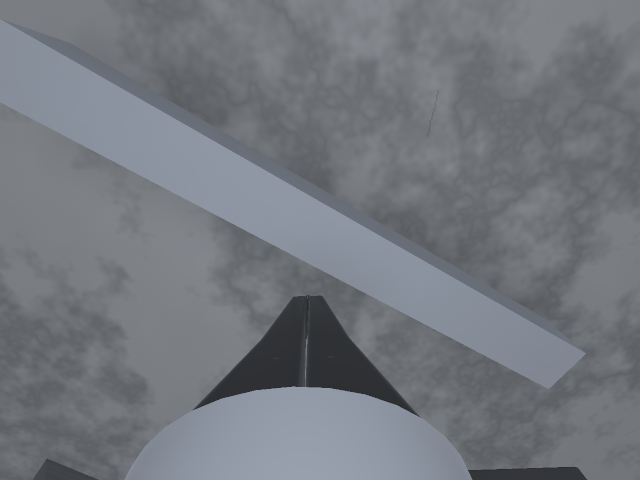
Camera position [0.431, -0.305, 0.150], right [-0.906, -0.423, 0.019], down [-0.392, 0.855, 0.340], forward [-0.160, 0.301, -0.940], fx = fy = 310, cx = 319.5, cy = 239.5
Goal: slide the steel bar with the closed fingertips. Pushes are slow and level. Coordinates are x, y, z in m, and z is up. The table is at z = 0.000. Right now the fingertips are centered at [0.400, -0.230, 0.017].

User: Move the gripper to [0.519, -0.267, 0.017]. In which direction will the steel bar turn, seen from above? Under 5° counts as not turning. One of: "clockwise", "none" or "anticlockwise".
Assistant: none
